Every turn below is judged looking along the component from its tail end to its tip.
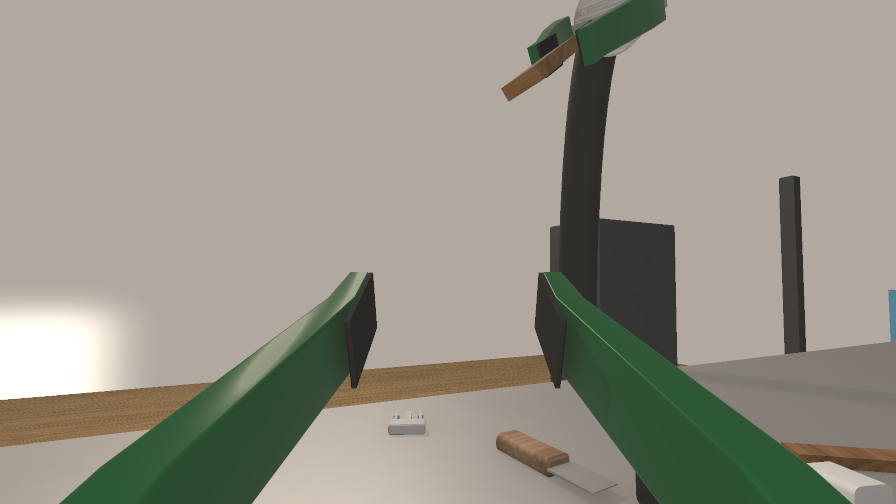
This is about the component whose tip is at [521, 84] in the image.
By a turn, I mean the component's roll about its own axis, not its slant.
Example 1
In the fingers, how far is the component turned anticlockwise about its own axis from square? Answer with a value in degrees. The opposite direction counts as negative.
-15
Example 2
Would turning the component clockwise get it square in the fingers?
no
